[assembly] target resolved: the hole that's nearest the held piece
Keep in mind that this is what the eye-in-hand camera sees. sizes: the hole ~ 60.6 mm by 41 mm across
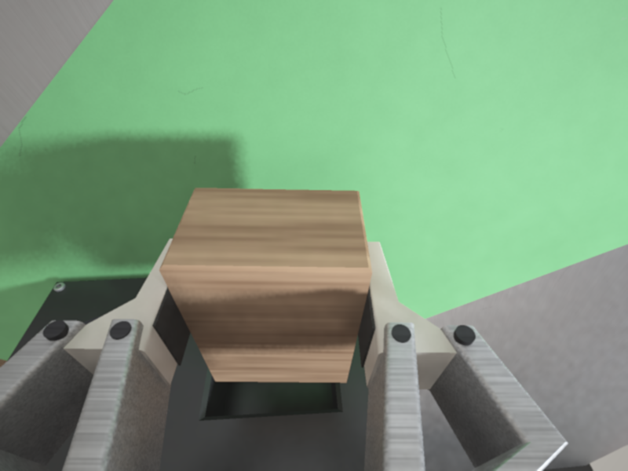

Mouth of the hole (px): (272, 366)
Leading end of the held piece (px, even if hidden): (283, 343)
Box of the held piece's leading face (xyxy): [218, 311, 343, 381]
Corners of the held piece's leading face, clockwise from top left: (232, 311), (339, 313), (343, 381), (218, 379)
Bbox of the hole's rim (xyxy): [203, 325, 338, 415]
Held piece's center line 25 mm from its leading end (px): (281, 313)
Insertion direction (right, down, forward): [0.01, 0.70, 0.71]
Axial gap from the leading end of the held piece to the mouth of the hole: 23.4 mm
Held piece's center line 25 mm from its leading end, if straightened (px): (279, 313)
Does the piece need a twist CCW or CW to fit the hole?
It needs a 3° twist CCW.
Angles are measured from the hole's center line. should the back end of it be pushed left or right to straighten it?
left
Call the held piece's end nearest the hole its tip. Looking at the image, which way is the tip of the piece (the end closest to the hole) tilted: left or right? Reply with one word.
left
